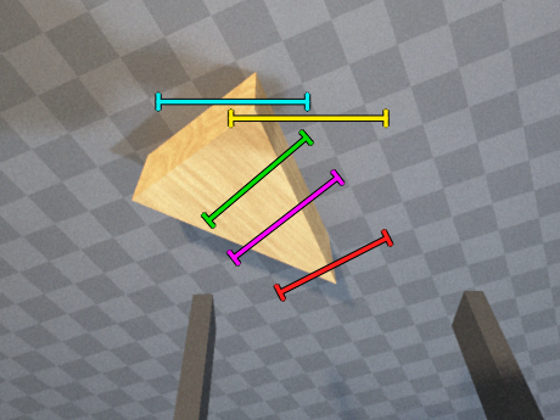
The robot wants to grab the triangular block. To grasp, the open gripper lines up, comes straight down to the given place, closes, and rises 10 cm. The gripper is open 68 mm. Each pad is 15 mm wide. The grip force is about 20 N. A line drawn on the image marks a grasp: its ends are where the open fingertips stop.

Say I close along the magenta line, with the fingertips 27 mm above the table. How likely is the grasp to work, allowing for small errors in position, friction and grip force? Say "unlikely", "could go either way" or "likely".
likely
